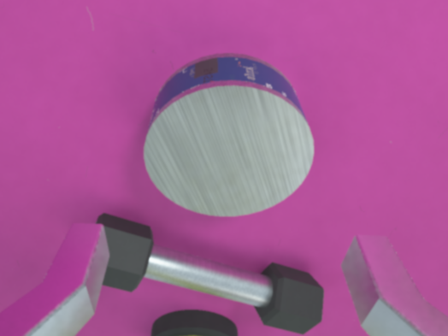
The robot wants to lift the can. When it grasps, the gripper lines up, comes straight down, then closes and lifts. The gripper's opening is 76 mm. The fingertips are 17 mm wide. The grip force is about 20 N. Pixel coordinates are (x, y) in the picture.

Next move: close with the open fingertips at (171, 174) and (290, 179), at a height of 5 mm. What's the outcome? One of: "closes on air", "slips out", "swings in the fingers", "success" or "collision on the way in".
slips out
